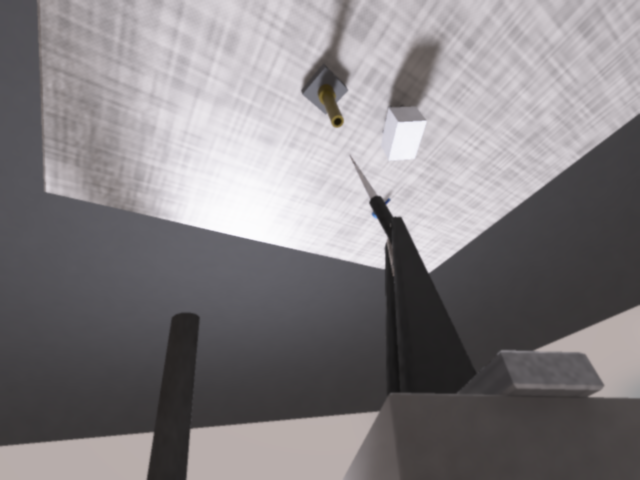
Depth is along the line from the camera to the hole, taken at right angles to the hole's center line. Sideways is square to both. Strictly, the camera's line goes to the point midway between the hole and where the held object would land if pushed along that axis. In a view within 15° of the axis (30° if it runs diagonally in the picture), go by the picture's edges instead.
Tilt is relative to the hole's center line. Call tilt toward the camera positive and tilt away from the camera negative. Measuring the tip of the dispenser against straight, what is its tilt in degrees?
+10°
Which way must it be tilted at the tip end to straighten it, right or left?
right
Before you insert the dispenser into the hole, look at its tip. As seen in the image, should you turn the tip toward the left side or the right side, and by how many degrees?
The right side, 5 degrees
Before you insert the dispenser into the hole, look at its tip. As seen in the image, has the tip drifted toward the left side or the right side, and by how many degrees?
The left side, 5 degrees
